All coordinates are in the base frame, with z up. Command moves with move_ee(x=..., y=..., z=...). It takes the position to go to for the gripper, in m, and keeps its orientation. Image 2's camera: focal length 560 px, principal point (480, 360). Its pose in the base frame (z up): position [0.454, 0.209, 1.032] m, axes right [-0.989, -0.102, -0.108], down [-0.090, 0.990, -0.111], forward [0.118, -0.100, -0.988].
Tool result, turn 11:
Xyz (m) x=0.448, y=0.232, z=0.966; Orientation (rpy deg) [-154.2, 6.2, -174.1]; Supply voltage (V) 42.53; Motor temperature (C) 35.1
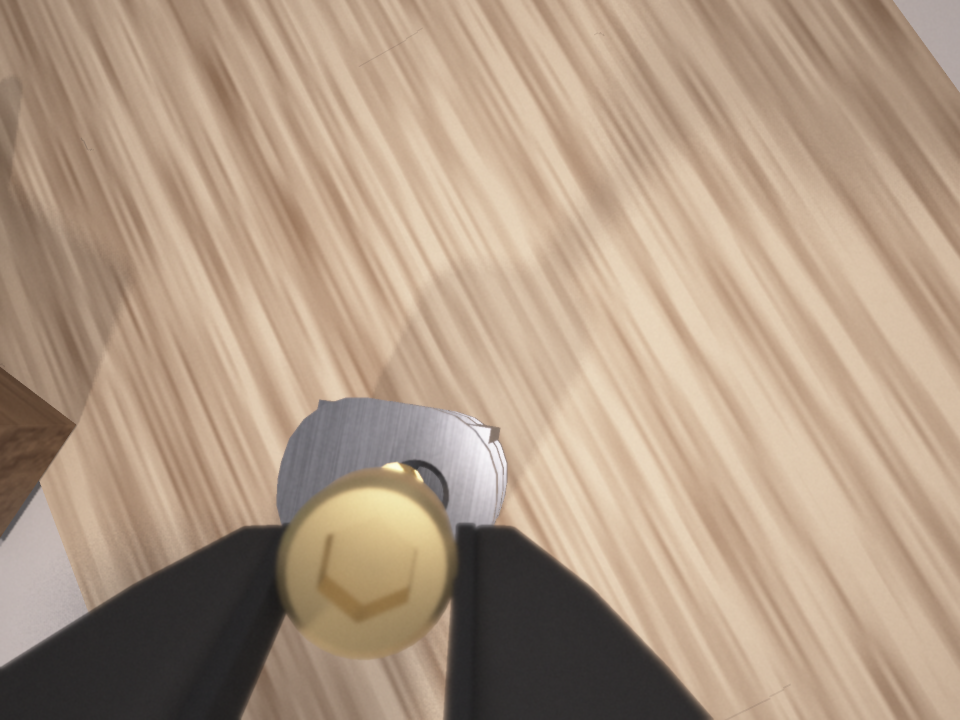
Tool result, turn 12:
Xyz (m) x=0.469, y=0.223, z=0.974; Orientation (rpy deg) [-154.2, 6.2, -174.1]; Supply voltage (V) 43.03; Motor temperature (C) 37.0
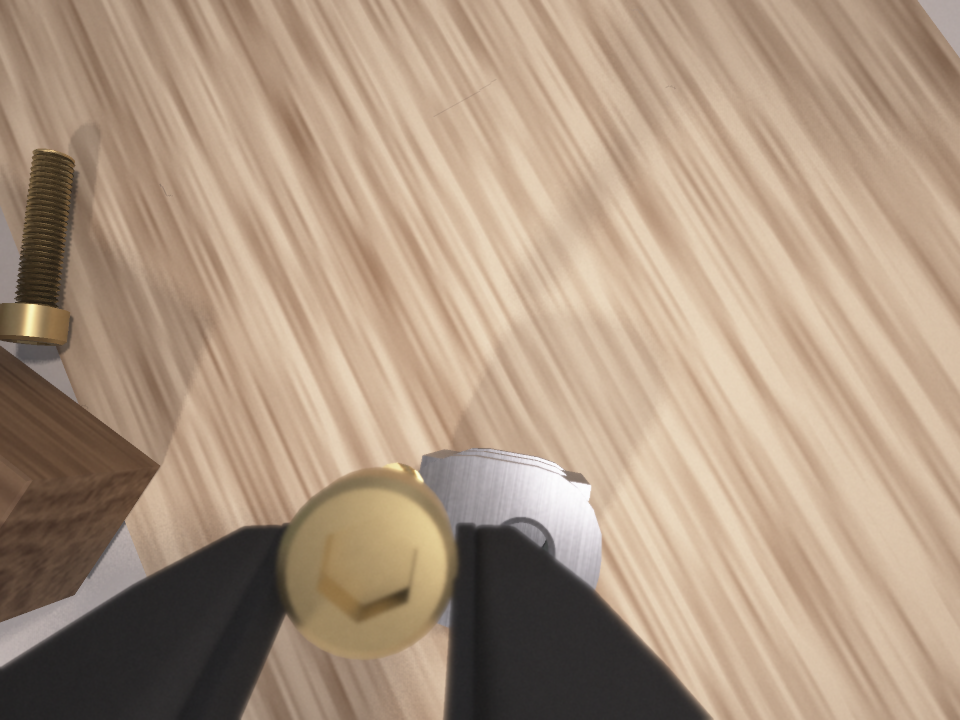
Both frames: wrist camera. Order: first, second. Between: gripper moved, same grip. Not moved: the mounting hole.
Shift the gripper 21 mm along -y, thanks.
move_ee(x=0.469, y=0.202, z=0.974)

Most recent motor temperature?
37.0 C
